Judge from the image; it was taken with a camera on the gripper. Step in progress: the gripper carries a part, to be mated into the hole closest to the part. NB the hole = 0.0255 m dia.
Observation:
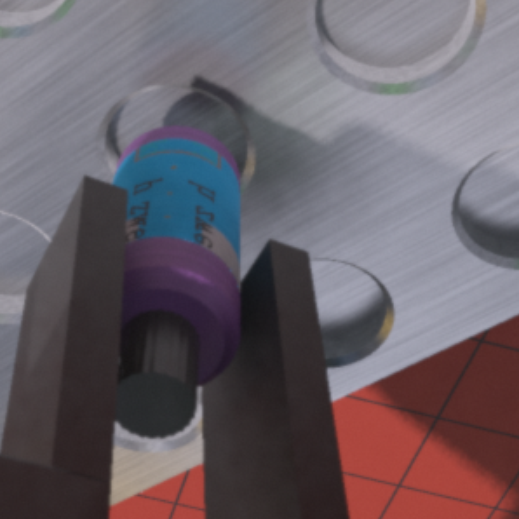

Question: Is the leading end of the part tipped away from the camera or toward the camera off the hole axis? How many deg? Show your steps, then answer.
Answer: If it were straight, the part would be seen about 34° from end-on
It's seen about 29° from end-on
Its rear end leans 34 - 29 = 5° toward the camera, so its leading end points away from the camera
Answer: away, 5°

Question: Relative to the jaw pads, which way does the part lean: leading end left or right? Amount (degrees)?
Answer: right, 7°

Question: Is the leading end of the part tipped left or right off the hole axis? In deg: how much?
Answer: left, 2°

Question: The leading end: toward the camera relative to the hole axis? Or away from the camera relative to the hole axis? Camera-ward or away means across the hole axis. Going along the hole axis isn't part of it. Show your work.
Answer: Leading end at (178, 176), hole at (175, 155)
Gap along the axis ≈ 11.6 mm
Pushed straight in, it lands at (184, 139)
Its miss has a component of 17.4 px toward the camera
Scale that way ≈ 4.8 px/mm
Offset = 17.4 / 4.8 = 3.6 mm
Answer: toward

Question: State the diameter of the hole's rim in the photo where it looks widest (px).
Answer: 144 px

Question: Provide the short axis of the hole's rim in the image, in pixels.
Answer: 120 px

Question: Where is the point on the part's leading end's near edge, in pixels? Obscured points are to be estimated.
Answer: (186, 132)

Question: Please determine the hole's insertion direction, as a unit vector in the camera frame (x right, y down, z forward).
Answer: [0.06, -0.56, 0.83]

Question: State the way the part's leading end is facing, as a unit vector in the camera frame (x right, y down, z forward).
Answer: [0.01, -0.48, 0.88]

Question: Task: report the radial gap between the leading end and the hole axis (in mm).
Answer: 3.8 mm
